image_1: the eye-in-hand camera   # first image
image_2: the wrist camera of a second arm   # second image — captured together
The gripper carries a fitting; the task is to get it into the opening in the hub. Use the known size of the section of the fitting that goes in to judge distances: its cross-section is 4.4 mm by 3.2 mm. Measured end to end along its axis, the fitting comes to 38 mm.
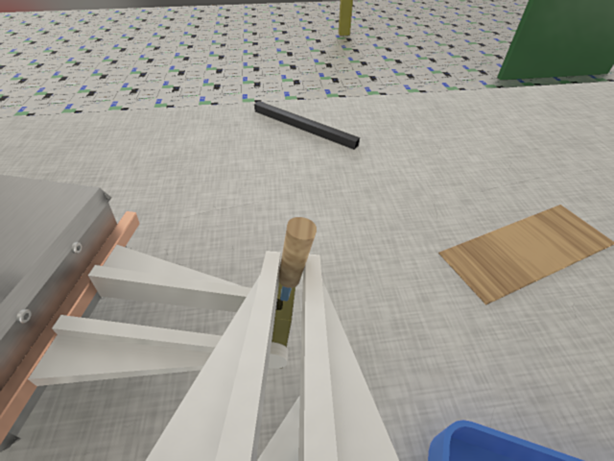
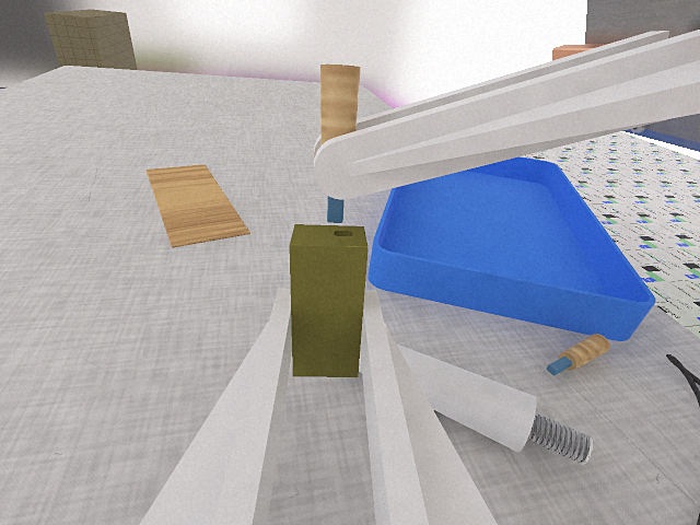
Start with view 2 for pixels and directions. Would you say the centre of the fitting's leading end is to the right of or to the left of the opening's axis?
left
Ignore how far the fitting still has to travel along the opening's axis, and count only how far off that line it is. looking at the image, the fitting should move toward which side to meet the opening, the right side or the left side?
the right side
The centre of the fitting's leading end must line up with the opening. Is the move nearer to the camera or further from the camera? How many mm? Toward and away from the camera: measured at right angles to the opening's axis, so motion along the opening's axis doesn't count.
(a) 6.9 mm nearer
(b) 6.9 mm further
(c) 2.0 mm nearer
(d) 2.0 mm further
c
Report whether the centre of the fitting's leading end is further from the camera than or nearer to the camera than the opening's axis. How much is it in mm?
2.0 mm further
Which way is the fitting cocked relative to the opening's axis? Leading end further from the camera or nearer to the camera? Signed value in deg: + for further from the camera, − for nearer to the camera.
-3.3
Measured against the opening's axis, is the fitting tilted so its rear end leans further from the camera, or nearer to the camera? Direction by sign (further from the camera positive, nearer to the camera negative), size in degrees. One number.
+3.3
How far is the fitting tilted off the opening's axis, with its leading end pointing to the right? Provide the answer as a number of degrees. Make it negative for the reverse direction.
-0.1
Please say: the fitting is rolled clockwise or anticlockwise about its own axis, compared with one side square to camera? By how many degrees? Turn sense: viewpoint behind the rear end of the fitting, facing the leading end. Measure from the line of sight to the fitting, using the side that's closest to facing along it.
Hard to tell from this view: somewhere between 15.0° clockwise and 17.0° anticlockwise. A closer look or another angle would help.
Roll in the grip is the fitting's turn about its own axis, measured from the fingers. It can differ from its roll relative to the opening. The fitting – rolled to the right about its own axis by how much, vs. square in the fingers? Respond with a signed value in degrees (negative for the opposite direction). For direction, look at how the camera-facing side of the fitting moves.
-3.1
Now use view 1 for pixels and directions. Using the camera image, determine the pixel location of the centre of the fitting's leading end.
(284, 296)
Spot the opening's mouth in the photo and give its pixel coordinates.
(277, 304)
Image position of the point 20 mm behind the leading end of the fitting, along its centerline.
(292, 264)
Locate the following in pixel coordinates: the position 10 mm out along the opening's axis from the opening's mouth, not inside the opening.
(279, 289)
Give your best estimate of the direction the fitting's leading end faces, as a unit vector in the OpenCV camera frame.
[-0.19, 0.69, 0.70]
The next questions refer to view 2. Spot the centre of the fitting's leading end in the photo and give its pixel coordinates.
(335, 221)
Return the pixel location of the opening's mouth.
(343, 233)
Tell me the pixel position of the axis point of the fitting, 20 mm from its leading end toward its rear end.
(337, 145)
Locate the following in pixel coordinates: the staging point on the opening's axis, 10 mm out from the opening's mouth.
(344, 198)
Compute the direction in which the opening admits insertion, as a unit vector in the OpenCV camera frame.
[-0.05, 0.89, 0.45]
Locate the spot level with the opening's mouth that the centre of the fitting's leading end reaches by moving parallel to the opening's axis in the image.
(334, 230)
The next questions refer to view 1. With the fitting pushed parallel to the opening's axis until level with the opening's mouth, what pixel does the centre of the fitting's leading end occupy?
(284, 299)
